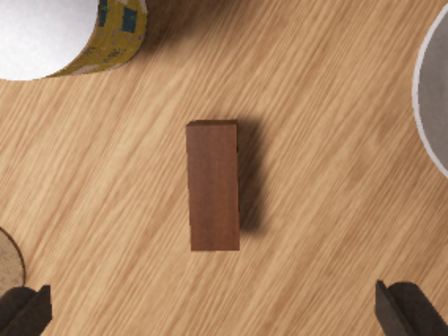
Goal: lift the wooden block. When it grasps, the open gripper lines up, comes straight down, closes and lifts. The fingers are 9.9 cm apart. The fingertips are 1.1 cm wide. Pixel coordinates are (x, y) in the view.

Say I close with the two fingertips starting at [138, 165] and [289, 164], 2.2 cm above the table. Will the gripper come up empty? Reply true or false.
false
